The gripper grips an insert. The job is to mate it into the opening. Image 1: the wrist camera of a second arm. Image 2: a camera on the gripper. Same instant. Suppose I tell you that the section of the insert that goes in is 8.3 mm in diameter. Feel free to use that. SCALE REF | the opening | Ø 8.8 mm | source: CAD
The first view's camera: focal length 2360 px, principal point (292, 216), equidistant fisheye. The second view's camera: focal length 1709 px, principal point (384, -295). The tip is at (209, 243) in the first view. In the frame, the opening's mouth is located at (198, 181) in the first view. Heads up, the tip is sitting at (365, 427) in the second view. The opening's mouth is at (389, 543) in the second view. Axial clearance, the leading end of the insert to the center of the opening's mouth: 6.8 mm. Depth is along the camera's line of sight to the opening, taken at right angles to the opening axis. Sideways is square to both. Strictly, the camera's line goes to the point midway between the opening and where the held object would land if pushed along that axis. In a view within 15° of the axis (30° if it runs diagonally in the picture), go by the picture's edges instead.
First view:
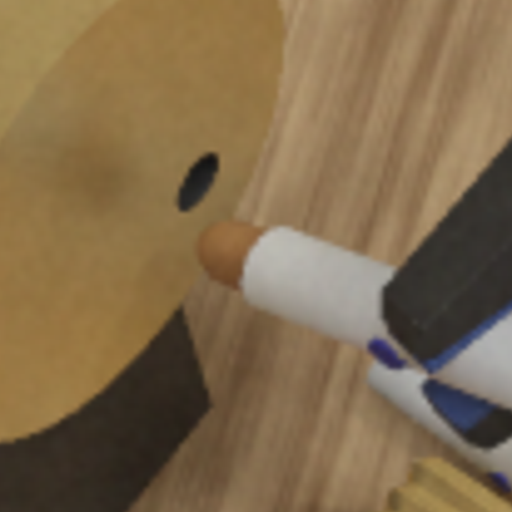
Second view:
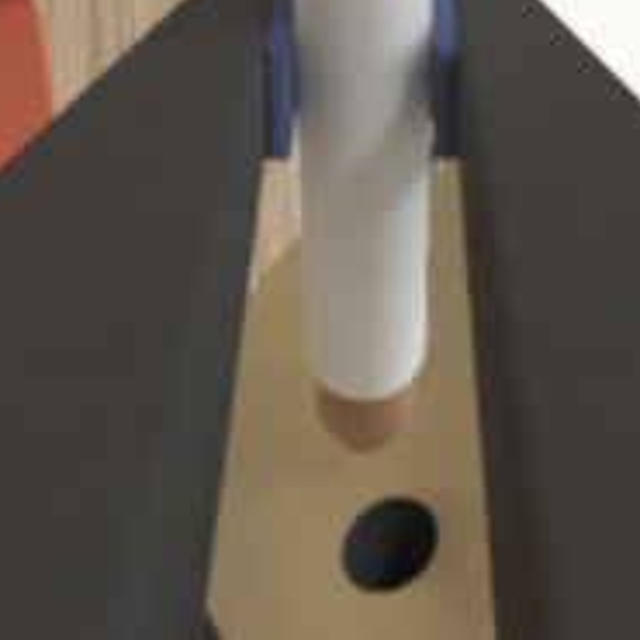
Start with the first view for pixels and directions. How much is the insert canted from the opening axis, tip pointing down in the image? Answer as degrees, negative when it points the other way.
8
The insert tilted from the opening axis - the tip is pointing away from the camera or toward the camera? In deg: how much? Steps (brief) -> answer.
If it were straight, the insert would be seen about 67° from end-on
It's seen about 50° from end-on
Its tail end leans 67 - 50 = 17° toward the camera, so its tip points away from the camera
So: Away, 17°
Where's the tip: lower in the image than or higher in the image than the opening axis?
Lower
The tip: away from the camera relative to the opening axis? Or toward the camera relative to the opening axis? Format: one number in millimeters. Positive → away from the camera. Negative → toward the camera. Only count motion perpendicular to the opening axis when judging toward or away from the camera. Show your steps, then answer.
The first view: tip at (209, 243), opening at (198, 181)
The second view: tip at (365, 427), opening at (389, 543)
Let g be the gap along the axis, d the offset away from the first view's camera, and s the offset downward in the first view
s ≈ 6.0 mm
In the first view it looks 5.2 mm out along the axis: 0.91 g + 0.41 d = 5.2
In the second view it looks 2.9 mm across the axis (right is positive): -1.0 d + 0.07 s = 2.9
Solving: g = 6.8 mm, d = -2.5 mm
So: -2.5
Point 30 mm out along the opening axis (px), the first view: (392, 295)
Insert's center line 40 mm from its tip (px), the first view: (460, 340)
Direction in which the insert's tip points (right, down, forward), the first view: [-0.74, -0.27, 0.62]
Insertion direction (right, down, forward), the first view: [-0.80, -0.47, 0.37]
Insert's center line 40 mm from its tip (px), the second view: (362, 76)
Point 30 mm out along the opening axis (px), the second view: (262, 309)
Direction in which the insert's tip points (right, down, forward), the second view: [0.00, 0.86, 0.51]
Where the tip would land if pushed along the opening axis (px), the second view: (390, 475)
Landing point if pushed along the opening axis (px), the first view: (167, 218)
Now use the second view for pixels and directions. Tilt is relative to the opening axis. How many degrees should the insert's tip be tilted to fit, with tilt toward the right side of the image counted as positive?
17°
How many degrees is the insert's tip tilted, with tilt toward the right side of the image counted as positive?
-17°
